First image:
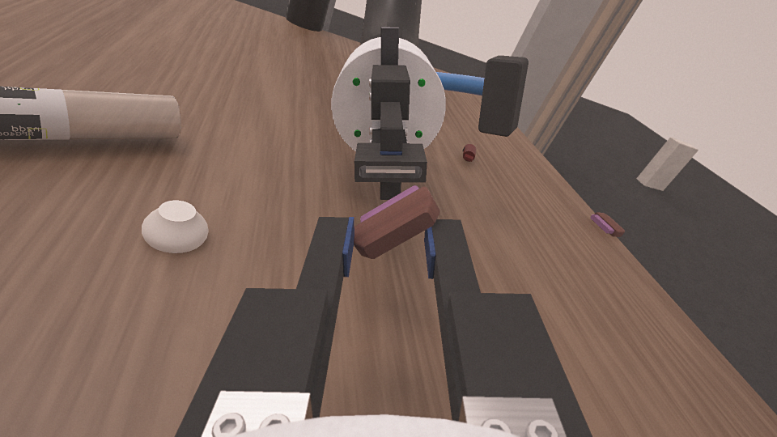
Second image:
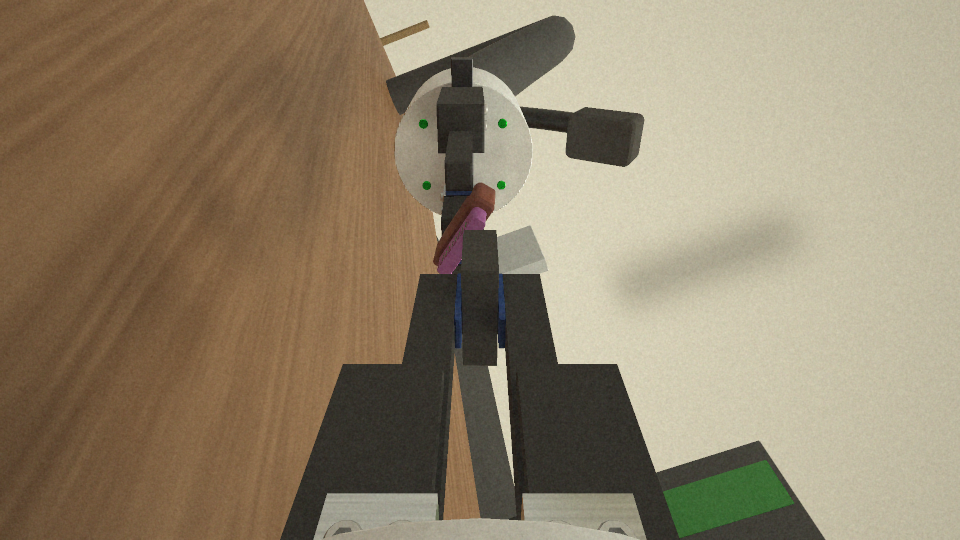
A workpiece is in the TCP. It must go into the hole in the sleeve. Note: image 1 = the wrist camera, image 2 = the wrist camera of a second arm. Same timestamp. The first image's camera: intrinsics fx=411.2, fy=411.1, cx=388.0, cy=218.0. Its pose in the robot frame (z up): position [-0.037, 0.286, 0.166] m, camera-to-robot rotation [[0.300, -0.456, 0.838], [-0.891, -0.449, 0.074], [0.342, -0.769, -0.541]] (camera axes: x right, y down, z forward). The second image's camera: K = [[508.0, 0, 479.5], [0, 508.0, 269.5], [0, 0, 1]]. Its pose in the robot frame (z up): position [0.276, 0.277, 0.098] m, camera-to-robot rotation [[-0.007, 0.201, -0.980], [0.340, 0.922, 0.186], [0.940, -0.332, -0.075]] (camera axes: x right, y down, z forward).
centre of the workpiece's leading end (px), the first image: (390, 205)
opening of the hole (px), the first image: (390, 172)
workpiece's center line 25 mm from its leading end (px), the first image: (398, 235)
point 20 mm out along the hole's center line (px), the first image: (391, 191)
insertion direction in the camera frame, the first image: [-0.01, -0.49, 0.87]
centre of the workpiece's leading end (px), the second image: (460, 248)
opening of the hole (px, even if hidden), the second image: (480, 275)
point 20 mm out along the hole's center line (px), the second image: (480, 246)
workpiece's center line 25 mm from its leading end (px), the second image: (466, 213)
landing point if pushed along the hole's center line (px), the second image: (458, 276)
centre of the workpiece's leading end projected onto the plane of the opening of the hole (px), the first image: (389, 186)

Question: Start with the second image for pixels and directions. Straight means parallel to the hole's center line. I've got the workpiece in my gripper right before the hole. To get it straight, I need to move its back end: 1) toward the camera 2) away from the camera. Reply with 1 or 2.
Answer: 2

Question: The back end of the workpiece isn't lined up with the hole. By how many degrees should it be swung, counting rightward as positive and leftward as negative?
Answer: -3.3°

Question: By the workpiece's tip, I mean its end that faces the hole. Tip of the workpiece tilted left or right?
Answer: Left

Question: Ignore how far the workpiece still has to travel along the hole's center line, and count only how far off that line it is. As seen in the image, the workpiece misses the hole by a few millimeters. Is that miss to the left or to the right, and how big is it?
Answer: To the left, 7 mm

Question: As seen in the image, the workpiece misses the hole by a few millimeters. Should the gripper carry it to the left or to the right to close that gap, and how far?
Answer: To the right, 7 mm

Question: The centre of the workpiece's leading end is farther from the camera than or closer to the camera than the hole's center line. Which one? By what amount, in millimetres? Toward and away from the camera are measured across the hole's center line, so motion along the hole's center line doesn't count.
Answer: 0 mm

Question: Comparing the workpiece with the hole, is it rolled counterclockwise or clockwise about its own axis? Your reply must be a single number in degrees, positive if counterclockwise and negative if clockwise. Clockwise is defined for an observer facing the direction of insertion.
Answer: 31.0

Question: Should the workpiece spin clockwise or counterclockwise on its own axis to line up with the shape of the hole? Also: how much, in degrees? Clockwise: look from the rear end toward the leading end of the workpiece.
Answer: clockwise, 31.0 deg

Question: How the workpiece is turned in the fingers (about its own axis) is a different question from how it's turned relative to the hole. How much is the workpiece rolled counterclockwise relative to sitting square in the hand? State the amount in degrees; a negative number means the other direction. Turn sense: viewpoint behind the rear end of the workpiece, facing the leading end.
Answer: 31.3
